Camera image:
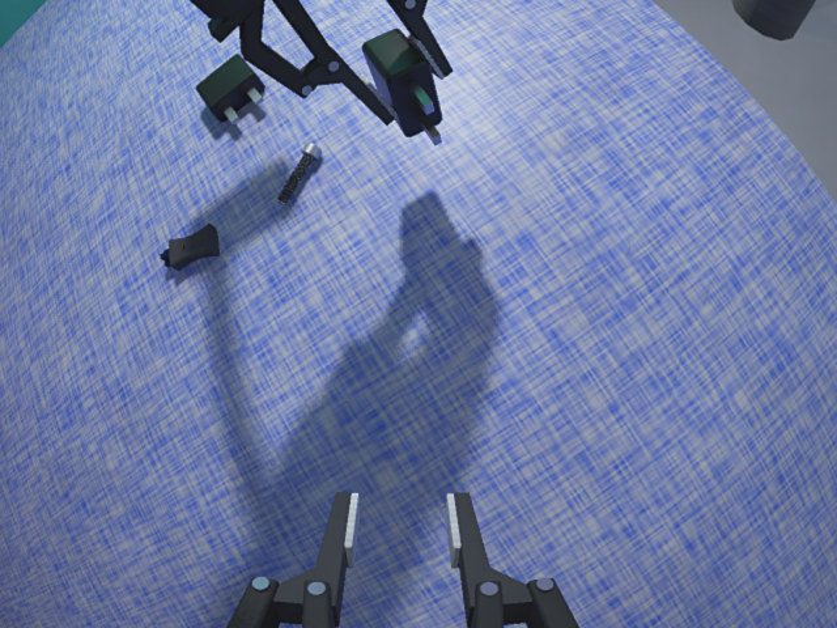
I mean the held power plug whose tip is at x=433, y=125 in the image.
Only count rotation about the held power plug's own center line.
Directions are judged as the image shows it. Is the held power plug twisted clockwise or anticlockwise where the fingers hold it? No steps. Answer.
Clockwise
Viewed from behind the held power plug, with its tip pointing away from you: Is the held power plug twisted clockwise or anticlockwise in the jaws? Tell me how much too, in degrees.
14 degrees anticlockwise
